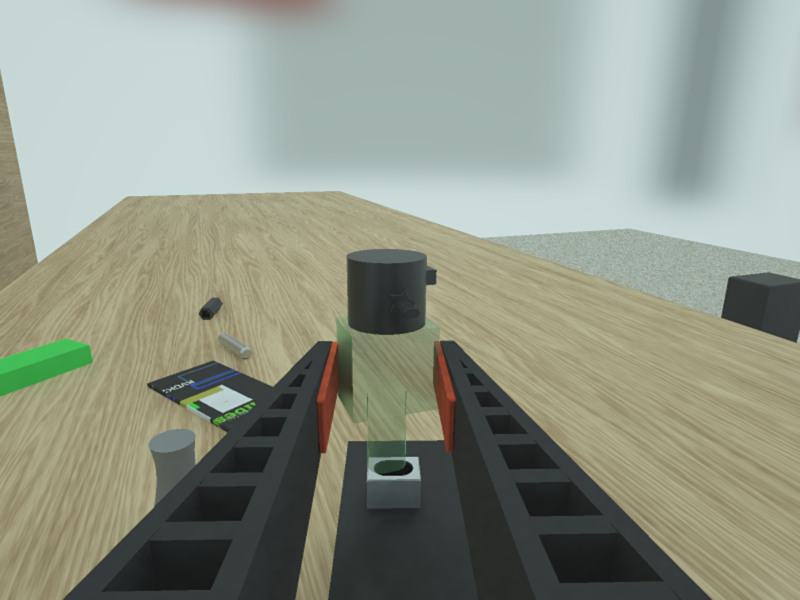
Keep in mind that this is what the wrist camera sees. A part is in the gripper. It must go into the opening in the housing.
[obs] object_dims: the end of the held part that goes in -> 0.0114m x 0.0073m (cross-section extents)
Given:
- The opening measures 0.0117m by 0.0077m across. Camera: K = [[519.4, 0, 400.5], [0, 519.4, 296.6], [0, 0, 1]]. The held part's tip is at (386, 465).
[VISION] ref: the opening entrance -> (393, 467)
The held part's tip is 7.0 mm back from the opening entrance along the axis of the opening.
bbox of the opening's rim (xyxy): [375, 460, 411, 475]
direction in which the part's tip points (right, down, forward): [-0.01, 0.97, 0.26]
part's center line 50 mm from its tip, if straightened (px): (386, 303)
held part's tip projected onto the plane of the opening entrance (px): (386, 485)
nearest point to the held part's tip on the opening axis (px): (393, 448)
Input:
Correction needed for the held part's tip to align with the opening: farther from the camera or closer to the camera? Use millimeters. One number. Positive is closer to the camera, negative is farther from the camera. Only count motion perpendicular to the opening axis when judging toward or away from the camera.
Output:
-8.9
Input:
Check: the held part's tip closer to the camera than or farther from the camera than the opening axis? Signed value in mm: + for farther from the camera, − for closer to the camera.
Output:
-8.9
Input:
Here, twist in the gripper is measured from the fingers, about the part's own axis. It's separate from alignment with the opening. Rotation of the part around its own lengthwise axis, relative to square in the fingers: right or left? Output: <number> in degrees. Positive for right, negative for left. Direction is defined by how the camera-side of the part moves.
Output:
19
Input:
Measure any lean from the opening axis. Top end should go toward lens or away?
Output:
toward
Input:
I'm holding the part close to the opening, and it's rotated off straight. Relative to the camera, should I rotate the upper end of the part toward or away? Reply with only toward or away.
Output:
toward
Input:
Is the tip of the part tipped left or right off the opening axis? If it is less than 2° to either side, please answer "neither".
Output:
neither
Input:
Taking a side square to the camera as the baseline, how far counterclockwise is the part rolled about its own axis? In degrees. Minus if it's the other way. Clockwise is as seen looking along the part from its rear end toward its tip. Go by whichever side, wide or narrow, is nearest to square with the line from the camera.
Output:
19
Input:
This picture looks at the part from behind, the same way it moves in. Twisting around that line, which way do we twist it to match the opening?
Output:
Clockwise.
